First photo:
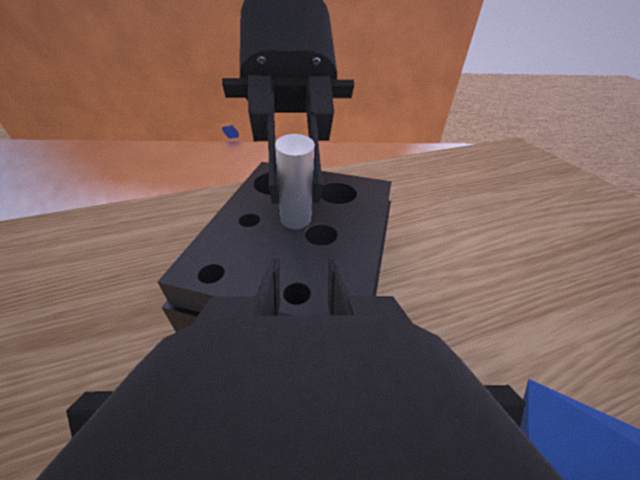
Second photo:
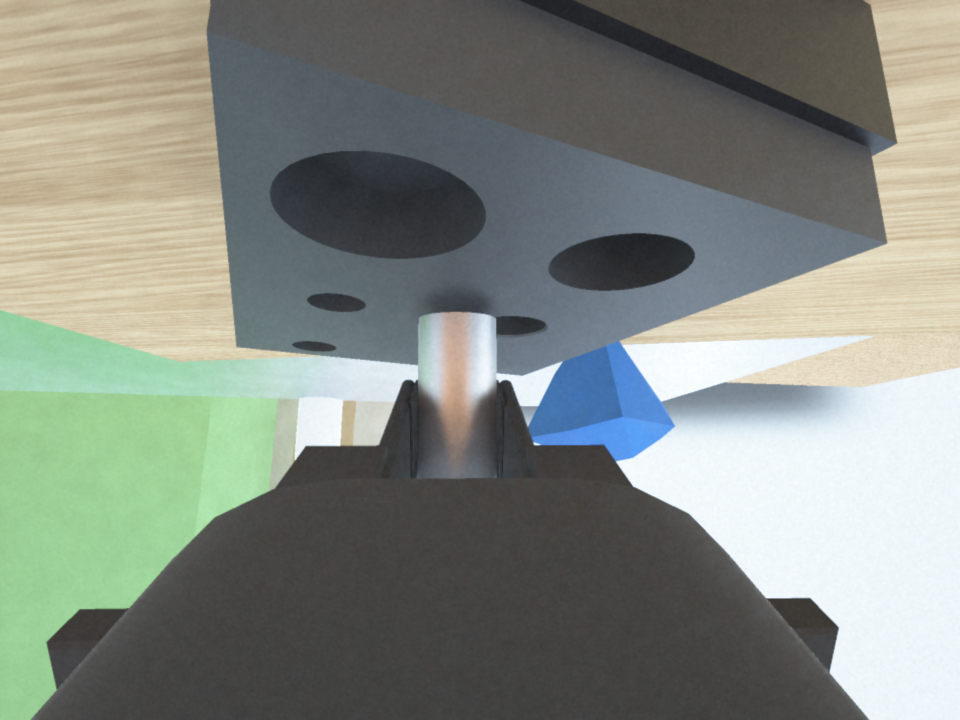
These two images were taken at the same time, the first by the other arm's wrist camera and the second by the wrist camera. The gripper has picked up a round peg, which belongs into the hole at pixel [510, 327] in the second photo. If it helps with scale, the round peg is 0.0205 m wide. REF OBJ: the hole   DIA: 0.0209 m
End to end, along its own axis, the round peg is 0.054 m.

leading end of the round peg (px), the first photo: (295, 218)
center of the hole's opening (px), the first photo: (321, 233)
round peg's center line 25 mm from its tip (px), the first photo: (295, 188)
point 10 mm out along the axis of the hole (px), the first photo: (321, 221)
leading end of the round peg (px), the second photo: (457, 319)
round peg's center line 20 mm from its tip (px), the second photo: (457, 395)
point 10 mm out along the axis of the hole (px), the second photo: (510, 360)
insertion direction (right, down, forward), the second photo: [0.01, -0.97, 0.22]
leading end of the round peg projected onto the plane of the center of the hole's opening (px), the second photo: (457, 310)
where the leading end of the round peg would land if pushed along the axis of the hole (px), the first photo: (295, 221)
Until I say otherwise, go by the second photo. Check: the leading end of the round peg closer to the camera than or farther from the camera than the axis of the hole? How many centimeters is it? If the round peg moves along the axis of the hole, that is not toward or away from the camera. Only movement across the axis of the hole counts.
1.53 cm closer
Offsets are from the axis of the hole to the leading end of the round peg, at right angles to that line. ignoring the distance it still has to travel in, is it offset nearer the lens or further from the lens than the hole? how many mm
nearer the lens, 15.3 mm
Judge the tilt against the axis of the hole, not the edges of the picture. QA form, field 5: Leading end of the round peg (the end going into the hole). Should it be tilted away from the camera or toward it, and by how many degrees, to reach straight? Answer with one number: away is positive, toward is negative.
7°
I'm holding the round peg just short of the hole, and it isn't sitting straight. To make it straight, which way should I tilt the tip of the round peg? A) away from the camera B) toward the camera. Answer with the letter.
A
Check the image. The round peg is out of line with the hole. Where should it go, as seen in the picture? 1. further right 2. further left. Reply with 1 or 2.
1
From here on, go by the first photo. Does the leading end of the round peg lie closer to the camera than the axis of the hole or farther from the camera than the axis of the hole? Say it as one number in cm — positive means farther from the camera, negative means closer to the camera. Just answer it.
1.32
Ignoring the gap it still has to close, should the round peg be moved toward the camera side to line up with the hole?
Yes
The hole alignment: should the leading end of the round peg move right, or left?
right
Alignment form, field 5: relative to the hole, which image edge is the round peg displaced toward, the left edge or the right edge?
Left edge
